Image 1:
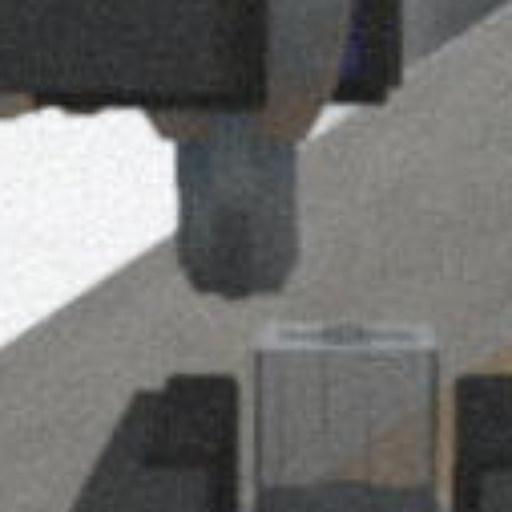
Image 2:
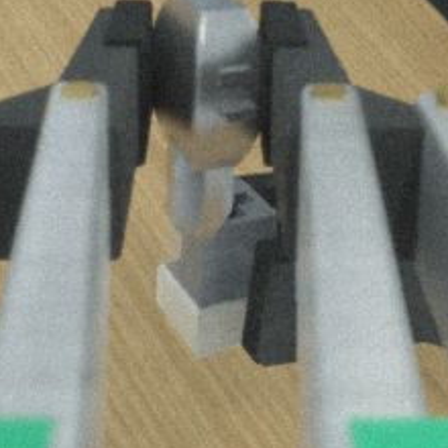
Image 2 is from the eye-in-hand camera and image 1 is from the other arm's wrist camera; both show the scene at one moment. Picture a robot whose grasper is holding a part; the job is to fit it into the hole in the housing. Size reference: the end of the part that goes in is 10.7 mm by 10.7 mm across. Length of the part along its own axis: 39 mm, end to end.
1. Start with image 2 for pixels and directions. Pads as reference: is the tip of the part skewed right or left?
left

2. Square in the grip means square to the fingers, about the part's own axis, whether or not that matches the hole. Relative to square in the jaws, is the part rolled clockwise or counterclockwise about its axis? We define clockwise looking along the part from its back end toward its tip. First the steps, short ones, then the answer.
Across its tip, its midline runs from [177, 231] to [218, 223]
Square in the fingers, that would run from [175, 226] to [220, 228]
So it's rolled about 24° counterclockwise
Answer: counterclockwise

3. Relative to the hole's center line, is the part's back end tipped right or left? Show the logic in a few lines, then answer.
Tip at [197, 227]
30 mm back along its center line: [206, 55]
If it were straight, that would be at [199, 56]
The difference has a component of 6.9 px right
At about 6.35 px/mm, that's 6.9 / 6.35 = 1.1 mm
Its back end leans asin(1.1 / 30) = 2° that way, so its tip points left
Answer: right

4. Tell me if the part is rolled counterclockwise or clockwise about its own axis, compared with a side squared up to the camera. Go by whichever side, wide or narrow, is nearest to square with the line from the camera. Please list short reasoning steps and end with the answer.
Across its tip, its midline runs from [177, 231] to [218, 223]
Square to the camera, that would run from [175, 226] to [220, 228]
So it's rolled about 25° counterclockwise
Answer: counterclockwise

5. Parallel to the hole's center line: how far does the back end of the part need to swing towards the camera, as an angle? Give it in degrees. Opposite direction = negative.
1

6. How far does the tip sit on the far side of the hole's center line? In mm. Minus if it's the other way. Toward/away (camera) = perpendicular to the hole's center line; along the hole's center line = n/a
-12.6

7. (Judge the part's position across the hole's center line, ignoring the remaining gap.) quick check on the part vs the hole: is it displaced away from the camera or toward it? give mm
toward the camera, 12.6 mm

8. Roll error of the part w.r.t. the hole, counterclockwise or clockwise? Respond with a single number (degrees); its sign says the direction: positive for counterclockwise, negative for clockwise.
-2

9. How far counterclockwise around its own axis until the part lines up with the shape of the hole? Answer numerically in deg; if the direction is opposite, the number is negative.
2
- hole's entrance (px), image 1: [346, 335]
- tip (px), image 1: [238, 292]
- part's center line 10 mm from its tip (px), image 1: [237, 179]
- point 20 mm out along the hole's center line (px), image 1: [346, 93]
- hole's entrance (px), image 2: [222, 203]
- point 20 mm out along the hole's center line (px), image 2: [223, 98]
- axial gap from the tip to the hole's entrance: 2.4 mm
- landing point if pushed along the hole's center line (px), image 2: [197, 240]
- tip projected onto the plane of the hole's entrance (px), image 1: [239, 320]

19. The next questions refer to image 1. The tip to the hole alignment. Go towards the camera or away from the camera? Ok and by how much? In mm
9.5 mm towards

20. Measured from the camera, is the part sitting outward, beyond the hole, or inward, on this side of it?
Outward
